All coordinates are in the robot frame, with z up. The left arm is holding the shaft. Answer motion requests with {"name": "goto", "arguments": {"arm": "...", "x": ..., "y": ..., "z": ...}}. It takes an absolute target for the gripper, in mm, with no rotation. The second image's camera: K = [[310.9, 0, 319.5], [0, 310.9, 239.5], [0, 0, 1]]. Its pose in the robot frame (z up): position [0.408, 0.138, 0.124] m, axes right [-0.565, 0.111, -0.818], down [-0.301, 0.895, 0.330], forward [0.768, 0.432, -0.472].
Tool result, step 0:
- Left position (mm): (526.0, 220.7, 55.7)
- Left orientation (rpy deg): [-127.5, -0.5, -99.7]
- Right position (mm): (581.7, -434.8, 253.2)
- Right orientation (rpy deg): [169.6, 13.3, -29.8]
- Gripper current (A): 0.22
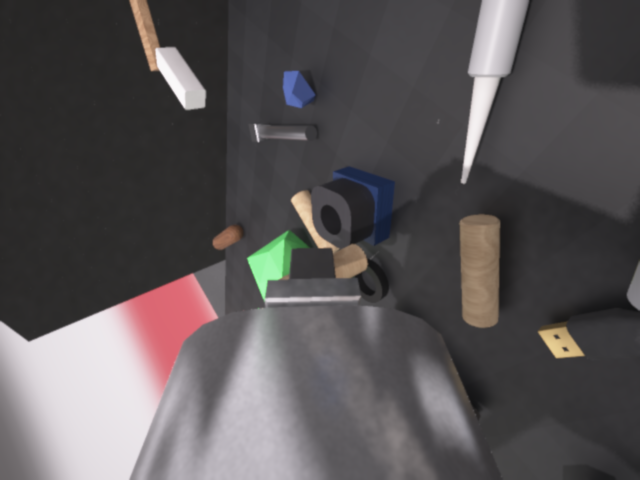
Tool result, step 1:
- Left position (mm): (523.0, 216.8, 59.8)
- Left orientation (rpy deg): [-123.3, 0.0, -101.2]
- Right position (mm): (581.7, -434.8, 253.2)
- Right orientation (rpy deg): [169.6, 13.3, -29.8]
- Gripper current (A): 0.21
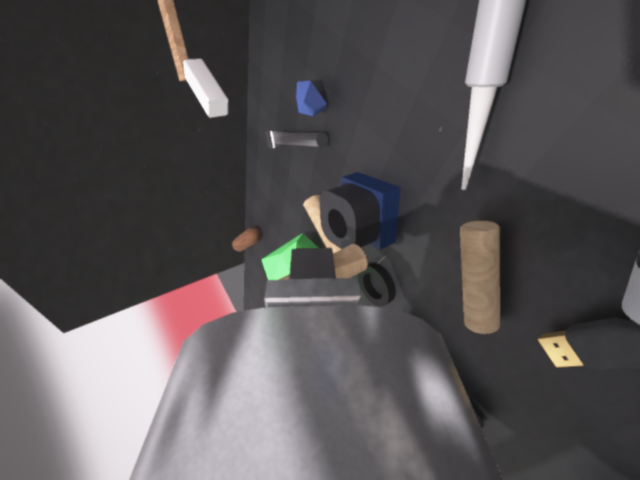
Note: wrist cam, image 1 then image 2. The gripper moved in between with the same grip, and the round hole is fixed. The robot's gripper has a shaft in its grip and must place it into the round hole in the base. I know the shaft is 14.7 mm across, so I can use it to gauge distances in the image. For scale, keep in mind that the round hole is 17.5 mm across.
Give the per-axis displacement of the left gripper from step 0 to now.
(-3.0, -3.9, 4.1)
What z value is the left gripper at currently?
59.8
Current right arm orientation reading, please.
[169.6, 13.3, -29.8]
